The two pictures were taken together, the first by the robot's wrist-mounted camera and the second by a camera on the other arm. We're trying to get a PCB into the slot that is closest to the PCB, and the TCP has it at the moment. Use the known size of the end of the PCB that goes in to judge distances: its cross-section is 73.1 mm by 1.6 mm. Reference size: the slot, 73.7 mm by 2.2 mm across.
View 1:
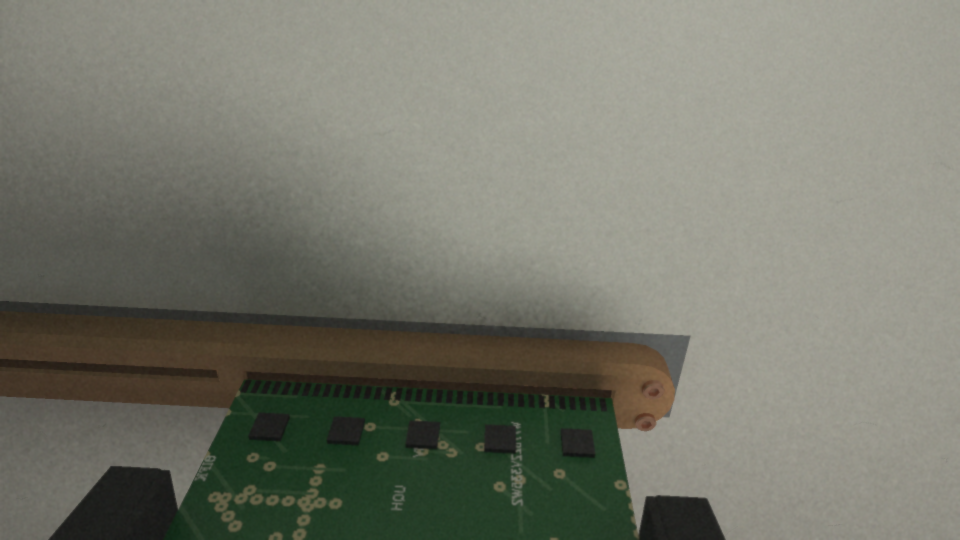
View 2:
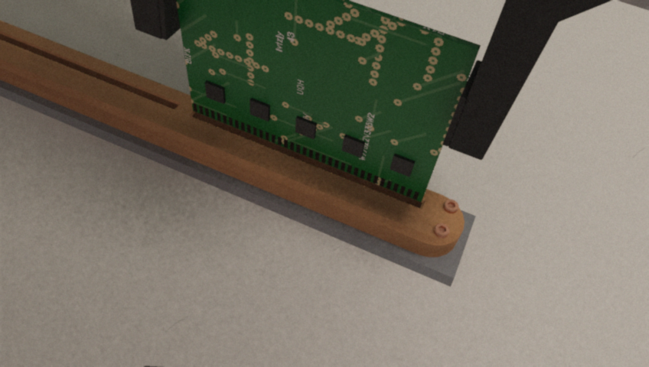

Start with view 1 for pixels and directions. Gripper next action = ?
It's lined up and straight, so guide it straight in.
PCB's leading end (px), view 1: (427, 391)
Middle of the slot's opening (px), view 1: (428, 386)
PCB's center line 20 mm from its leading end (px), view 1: (415, 470)
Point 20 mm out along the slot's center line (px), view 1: (416, 464)
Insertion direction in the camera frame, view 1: [0.04, -0.53, 0.85]
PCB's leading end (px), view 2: (303, 153)
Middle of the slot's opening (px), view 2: (303, 156)
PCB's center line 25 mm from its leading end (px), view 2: (308, 92)
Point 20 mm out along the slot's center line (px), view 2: (306, 110)
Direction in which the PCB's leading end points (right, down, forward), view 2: [-0.08, 0.58, 0.81]
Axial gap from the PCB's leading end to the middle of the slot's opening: 1 mm
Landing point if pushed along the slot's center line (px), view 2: (303, 156)
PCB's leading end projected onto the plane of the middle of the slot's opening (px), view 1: (428, 386)
